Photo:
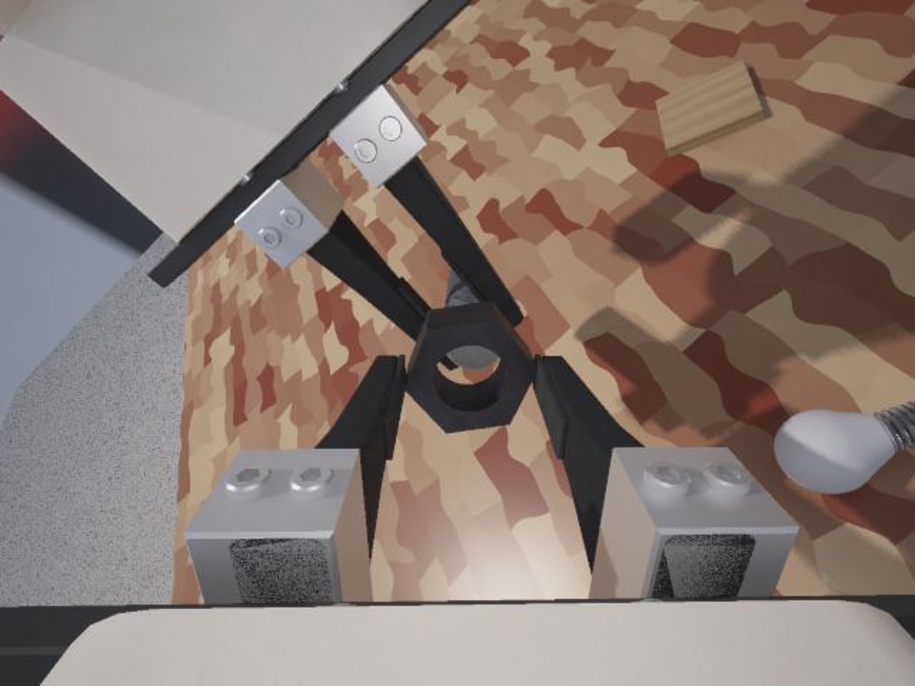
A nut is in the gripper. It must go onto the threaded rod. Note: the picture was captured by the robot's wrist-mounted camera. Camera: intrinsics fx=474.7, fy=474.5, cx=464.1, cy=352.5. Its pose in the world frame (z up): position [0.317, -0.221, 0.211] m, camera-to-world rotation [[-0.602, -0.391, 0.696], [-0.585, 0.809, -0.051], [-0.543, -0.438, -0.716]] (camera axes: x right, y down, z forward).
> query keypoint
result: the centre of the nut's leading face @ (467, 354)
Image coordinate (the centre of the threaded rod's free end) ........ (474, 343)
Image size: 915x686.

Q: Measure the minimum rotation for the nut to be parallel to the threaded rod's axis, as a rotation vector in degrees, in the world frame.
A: [0, 2, -2]
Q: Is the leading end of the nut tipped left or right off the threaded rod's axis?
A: left
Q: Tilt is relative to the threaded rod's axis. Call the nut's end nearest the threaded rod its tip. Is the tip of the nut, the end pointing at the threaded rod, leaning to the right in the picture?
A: No
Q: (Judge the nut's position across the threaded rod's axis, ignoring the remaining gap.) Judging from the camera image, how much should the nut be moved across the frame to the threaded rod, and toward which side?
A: 2.2 mm toward the right
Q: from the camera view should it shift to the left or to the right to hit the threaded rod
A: to the right
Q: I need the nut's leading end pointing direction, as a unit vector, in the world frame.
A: [0.82, -0.35, -0.46]
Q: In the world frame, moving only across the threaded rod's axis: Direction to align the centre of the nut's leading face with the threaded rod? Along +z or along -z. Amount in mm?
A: 0.5 mm -z
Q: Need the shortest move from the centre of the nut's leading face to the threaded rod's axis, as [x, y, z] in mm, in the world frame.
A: [-1.2, -2.0, -0.5]
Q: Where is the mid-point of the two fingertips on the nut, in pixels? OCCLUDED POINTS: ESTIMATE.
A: (469, 369)
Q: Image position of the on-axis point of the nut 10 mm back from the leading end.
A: (469, 368)
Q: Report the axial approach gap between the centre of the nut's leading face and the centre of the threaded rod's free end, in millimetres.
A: 6.3
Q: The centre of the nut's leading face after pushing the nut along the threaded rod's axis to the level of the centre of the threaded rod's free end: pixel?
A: (467, 346)
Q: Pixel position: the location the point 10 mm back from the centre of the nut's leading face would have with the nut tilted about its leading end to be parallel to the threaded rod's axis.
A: (468, 368)
